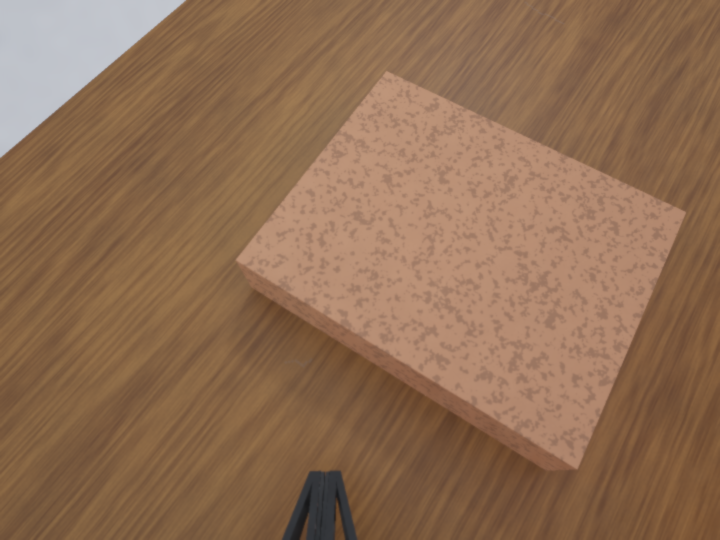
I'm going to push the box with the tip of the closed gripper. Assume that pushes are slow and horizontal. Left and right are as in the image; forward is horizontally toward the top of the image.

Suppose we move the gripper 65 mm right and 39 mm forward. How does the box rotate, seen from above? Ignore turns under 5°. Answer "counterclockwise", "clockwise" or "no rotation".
counterclockwise

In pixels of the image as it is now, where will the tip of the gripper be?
[540, 341]

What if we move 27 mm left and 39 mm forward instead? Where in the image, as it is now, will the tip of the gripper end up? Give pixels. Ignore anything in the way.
[240, 341]
